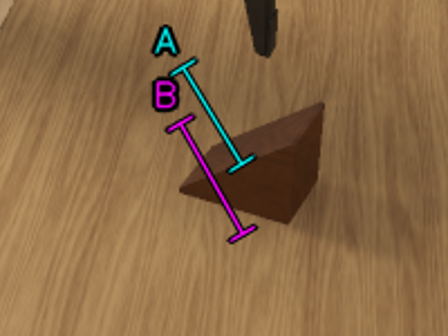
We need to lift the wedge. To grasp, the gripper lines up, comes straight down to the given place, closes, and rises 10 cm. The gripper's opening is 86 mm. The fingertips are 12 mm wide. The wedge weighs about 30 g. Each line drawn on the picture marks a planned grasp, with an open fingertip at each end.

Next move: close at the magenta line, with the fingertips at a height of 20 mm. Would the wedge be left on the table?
Yes.
